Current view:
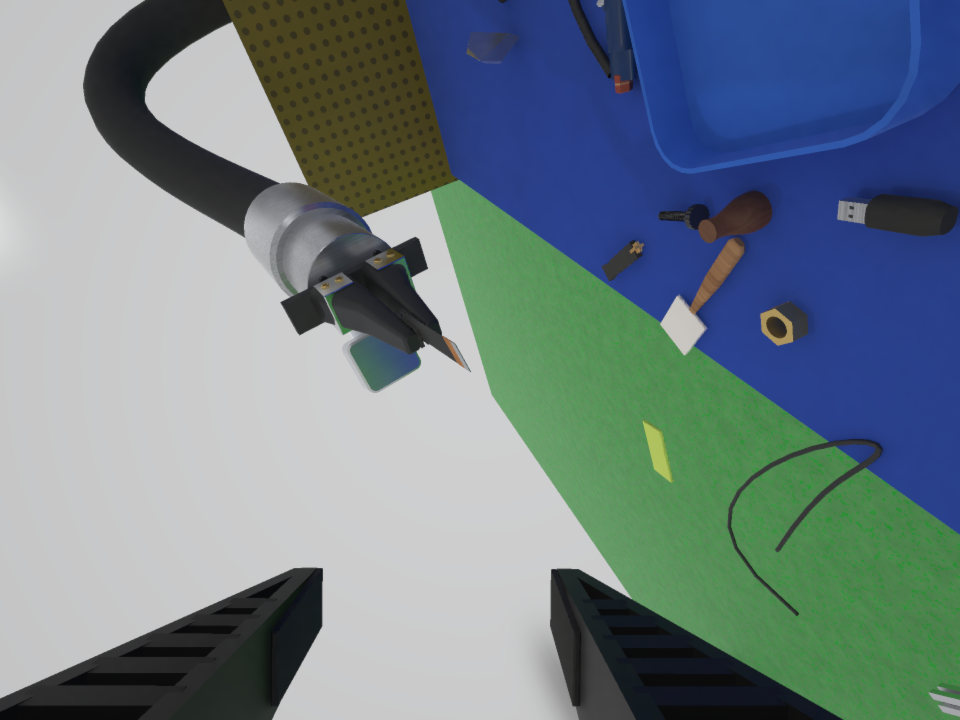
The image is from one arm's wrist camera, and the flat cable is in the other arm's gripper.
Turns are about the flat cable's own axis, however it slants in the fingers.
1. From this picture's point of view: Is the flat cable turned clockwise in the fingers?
no
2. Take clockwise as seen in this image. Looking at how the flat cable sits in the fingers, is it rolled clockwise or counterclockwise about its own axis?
counterclockwise
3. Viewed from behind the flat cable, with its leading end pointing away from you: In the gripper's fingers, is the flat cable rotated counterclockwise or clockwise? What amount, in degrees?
clockwise, 8°
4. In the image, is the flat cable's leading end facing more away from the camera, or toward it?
toward
